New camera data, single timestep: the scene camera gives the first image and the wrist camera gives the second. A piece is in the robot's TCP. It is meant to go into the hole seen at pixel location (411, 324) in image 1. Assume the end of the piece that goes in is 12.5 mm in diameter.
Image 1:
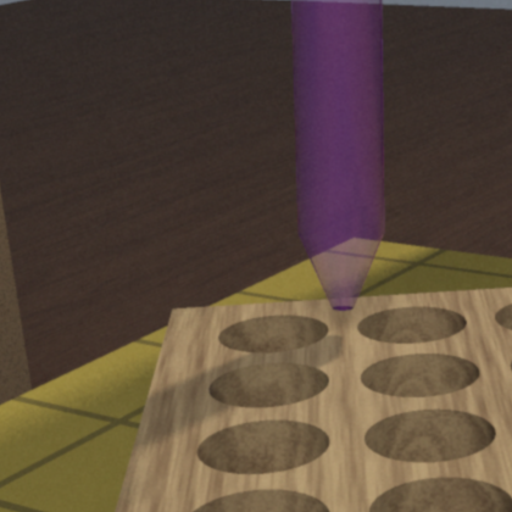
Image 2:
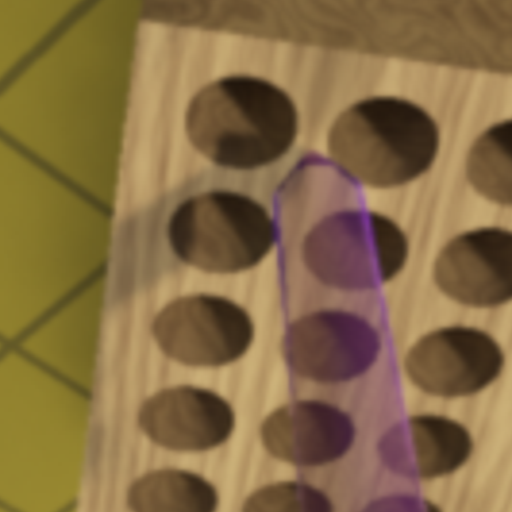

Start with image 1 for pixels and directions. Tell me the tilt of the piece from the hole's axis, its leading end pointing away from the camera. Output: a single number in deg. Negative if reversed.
-5
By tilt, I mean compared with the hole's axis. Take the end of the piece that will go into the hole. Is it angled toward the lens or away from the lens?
Toward the lens
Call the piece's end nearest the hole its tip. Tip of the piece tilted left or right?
Left
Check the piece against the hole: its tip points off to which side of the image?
Left
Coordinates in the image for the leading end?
(342, 308)
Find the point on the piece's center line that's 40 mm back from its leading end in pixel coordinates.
(337, 27)
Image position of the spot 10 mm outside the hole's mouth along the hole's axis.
(408, 260)
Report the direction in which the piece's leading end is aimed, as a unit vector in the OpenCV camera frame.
[0.00, 0.95, 0.30]
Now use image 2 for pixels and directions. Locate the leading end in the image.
(312, 159)
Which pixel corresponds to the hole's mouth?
(383, 143)
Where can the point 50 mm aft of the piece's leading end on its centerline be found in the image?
(346, 397)
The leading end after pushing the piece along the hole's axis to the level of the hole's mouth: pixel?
(312, 143)
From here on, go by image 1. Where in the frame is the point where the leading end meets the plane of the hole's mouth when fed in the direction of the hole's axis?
(344, 333)
